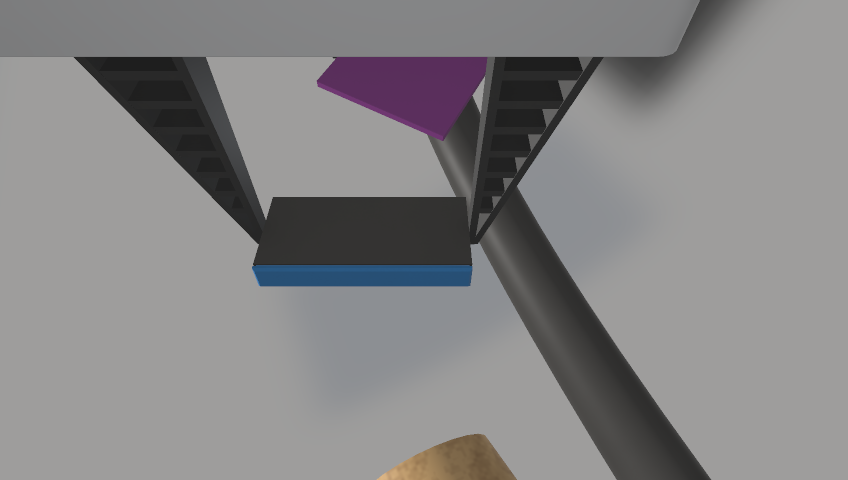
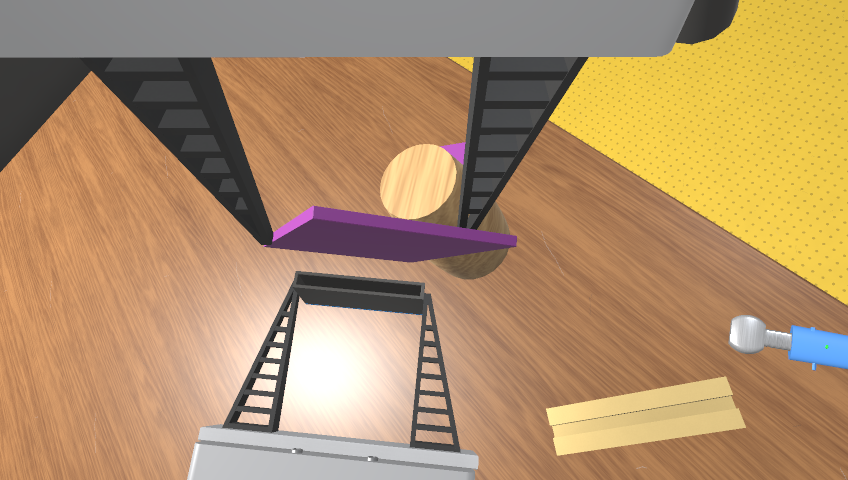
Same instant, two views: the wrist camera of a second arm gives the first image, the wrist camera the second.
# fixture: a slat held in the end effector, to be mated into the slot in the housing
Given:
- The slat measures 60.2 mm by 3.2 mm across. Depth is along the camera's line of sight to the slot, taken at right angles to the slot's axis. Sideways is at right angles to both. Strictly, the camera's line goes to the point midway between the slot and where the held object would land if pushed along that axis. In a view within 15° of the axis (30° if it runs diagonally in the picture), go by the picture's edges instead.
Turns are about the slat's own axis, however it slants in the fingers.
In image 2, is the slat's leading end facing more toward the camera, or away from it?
Away
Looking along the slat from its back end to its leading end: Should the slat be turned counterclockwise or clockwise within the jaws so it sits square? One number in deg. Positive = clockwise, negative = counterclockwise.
-4
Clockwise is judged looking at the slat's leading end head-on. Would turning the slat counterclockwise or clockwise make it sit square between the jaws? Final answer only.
Clockwise
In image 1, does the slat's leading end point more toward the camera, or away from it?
Toward
